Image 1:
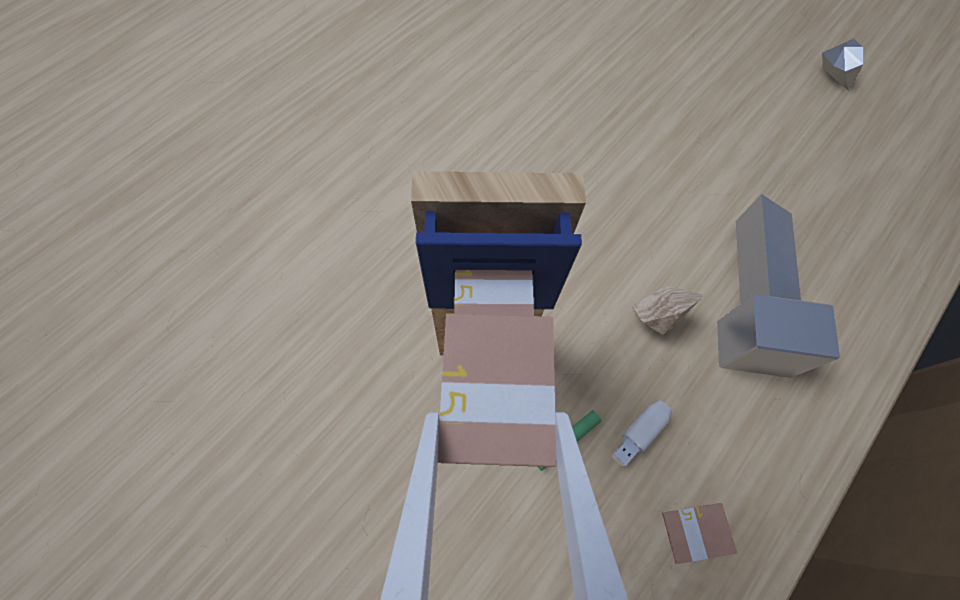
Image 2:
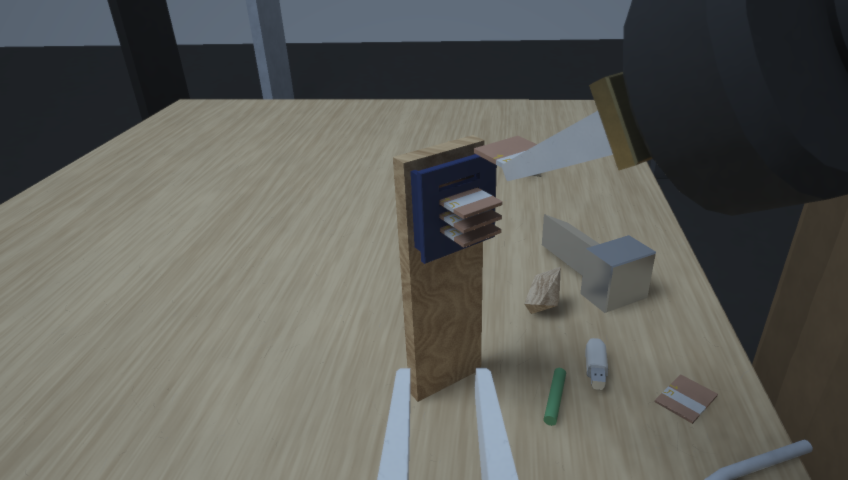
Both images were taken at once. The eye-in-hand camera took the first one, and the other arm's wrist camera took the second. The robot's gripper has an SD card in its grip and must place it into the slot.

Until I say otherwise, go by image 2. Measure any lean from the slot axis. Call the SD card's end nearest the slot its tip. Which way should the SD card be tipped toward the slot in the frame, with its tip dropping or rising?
dropping
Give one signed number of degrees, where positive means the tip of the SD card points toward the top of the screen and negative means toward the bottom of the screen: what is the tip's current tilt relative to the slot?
2
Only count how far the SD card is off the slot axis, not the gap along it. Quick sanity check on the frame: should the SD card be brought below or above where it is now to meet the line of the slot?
Below
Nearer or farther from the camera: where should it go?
farther
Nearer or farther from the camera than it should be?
nearer
